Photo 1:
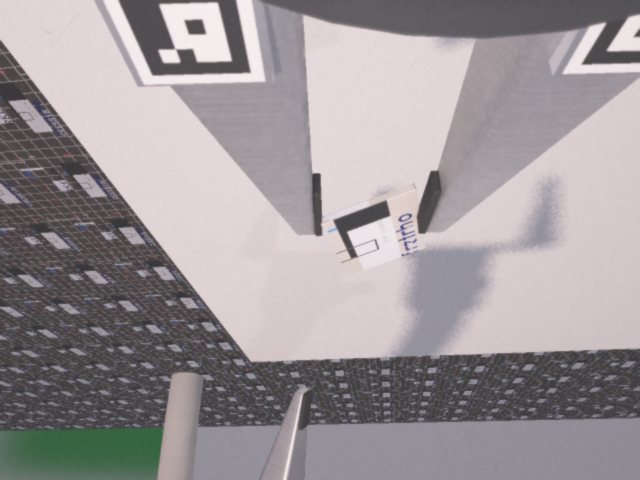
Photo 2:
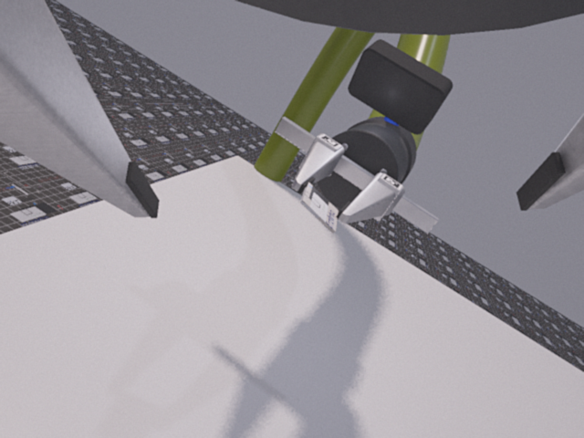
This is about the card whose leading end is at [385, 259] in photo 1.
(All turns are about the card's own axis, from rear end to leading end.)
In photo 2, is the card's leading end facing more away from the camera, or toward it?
toward

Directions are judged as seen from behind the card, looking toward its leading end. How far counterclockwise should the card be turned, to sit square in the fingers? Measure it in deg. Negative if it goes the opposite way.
-14.4

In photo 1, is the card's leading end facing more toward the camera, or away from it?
away

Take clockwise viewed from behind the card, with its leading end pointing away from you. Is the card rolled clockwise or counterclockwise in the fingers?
counterclockwise
